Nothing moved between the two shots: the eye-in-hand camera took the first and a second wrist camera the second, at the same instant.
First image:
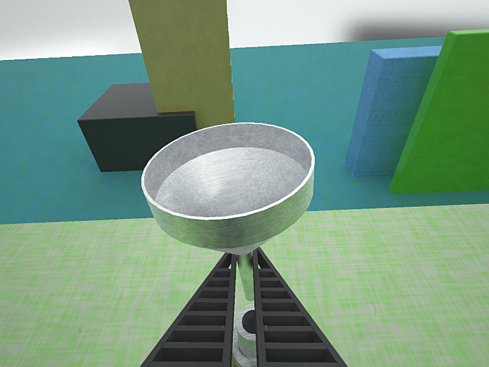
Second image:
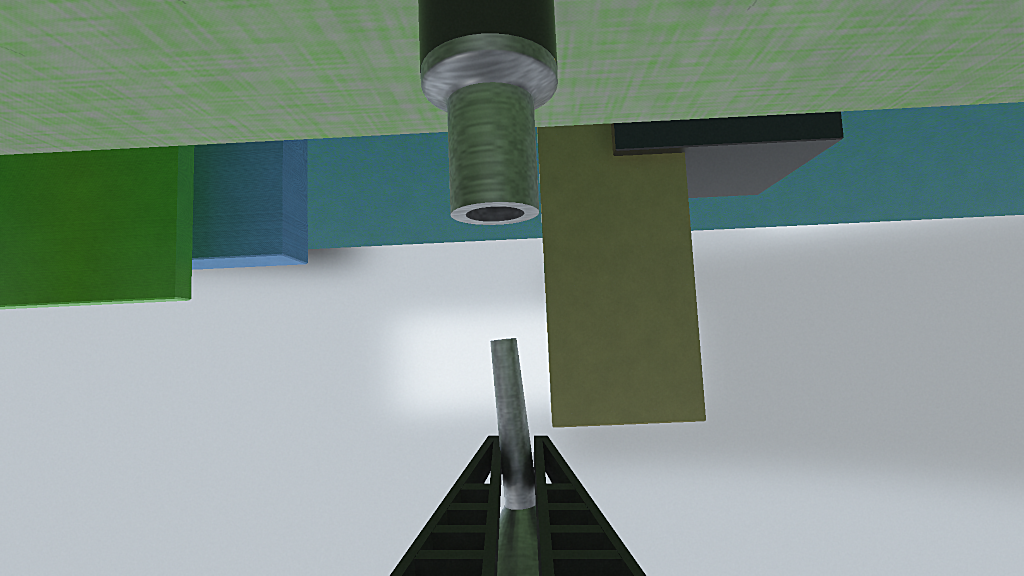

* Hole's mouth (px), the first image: (253,321)
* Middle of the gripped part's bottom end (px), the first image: (250,295)
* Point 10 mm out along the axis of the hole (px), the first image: (253,312)
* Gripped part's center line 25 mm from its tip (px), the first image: (244,260)
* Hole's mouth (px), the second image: (495,214)
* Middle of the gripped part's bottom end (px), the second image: (503,339)
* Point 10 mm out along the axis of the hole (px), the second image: (497,262)
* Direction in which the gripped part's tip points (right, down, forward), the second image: [-0.11, -0.99, 0.05]
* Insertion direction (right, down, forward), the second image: [-0.04, -0.99, 0.10]
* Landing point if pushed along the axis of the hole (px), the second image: (498,214)
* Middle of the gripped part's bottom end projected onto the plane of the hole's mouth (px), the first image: (252,321)
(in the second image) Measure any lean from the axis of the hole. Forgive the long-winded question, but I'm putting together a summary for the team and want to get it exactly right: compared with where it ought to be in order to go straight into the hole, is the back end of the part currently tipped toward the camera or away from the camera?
Away
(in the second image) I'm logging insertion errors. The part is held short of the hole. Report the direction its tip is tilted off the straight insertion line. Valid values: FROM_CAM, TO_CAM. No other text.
TO_CAM
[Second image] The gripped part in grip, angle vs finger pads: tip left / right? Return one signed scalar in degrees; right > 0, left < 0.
-6
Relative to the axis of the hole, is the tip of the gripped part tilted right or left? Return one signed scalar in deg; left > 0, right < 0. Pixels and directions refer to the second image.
4
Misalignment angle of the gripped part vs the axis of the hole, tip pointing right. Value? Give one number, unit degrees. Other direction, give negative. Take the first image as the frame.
4
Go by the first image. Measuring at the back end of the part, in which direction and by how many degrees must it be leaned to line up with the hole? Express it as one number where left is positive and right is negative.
-4°
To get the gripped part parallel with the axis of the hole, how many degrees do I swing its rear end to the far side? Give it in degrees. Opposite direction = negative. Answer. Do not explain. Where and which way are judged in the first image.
-3
